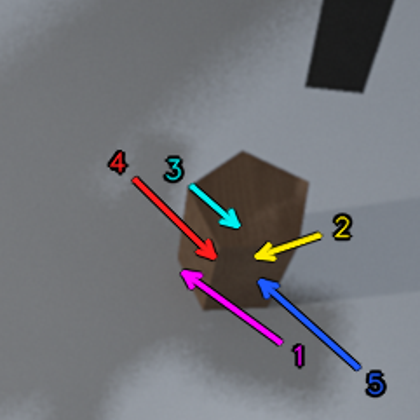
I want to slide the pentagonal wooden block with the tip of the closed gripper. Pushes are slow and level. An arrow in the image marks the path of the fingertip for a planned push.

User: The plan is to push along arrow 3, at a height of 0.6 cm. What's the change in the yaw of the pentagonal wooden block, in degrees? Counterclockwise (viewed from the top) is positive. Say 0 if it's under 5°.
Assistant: -21
